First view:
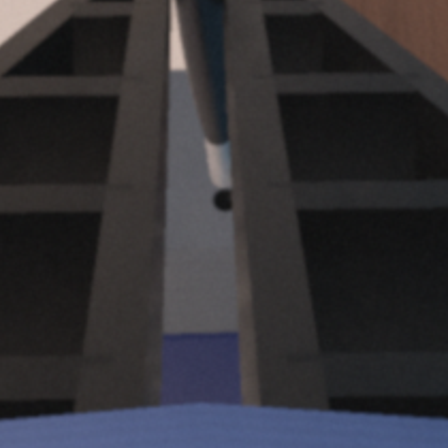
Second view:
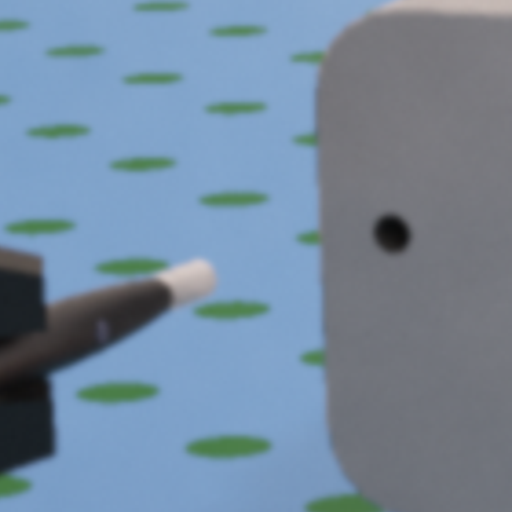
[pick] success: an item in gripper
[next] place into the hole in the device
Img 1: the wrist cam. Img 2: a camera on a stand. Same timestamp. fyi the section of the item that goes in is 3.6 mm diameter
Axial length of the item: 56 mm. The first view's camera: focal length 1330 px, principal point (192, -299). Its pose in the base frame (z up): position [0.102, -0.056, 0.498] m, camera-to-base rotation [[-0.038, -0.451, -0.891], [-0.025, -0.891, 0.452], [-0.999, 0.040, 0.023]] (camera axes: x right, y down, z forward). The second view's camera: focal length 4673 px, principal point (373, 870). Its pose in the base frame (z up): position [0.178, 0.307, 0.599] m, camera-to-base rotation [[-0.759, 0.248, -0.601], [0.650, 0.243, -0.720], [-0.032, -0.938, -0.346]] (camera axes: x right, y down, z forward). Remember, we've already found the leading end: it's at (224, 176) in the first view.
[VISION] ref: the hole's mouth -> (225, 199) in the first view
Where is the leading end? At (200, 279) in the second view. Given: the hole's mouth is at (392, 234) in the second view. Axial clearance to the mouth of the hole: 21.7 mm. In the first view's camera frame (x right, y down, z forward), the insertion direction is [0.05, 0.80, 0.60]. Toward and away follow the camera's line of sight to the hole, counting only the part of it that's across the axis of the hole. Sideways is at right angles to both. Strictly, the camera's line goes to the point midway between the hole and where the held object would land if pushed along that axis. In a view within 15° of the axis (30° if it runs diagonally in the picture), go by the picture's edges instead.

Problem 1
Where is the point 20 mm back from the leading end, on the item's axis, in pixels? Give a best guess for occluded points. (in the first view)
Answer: (211, 83)
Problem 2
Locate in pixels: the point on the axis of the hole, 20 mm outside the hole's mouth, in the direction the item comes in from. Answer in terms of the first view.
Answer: (221, 118)
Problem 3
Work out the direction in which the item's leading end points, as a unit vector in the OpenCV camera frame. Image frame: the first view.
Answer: [0.10, 0.80, 0.60]
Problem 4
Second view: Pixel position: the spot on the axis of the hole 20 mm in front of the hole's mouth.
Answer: (308, 279)
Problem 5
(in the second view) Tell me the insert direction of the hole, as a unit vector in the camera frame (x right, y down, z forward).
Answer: [0.39, -0.33, 0.86]
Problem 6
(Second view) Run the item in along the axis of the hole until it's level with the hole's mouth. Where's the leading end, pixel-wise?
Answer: (294, 229)
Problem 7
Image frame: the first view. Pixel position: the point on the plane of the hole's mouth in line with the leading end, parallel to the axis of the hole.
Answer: (228, 264)
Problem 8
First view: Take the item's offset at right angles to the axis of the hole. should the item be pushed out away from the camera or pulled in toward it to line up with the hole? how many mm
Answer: pushed out away from the camera, 10.4 mm
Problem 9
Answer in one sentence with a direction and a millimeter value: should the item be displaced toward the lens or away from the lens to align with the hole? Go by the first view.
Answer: It should be displaced 10.4 mm away from the lens.
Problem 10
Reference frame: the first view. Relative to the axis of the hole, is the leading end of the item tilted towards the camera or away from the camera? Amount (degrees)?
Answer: 0°
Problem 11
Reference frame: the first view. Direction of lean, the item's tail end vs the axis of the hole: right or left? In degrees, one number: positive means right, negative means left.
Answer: -3
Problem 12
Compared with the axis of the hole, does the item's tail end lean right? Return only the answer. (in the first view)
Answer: No
